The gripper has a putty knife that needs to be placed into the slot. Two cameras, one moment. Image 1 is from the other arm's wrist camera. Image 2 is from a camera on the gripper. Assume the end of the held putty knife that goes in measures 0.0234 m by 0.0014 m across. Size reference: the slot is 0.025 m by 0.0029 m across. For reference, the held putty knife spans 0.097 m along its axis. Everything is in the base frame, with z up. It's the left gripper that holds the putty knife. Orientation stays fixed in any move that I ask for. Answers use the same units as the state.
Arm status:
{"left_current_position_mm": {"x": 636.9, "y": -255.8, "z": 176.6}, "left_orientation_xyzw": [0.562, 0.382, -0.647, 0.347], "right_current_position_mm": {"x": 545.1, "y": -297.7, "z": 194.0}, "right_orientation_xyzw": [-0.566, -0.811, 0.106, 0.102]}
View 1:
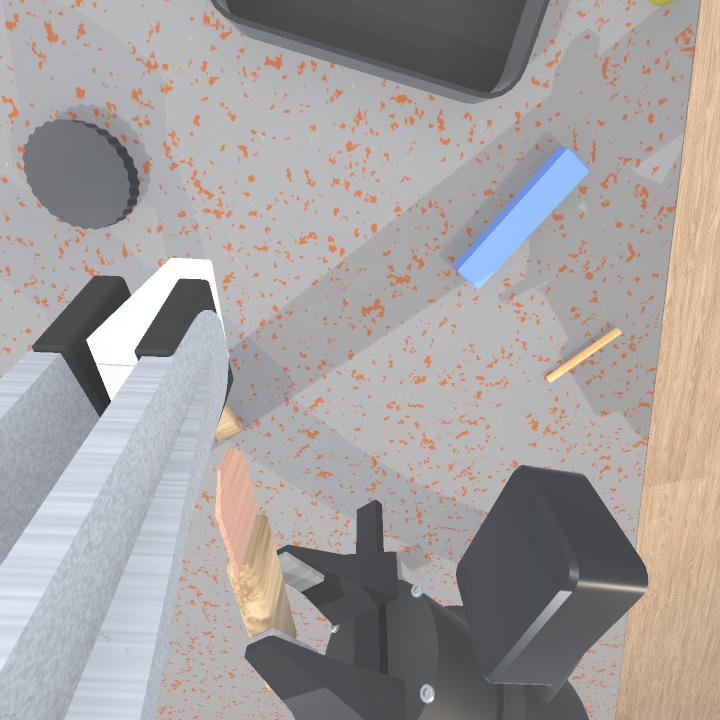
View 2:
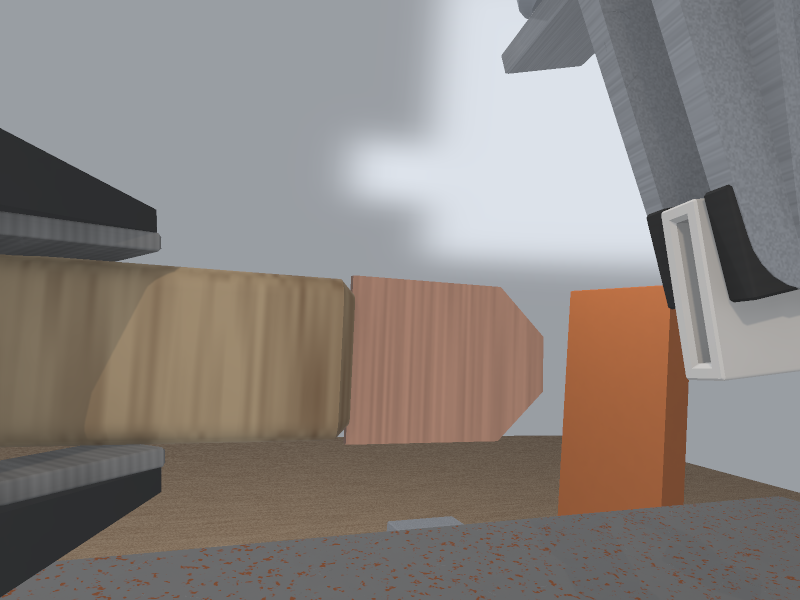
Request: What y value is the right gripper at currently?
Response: -297.7 mm
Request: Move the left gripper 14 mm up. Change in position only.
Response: {"x": 0.0, "y": 0.0, "z": 14.0}
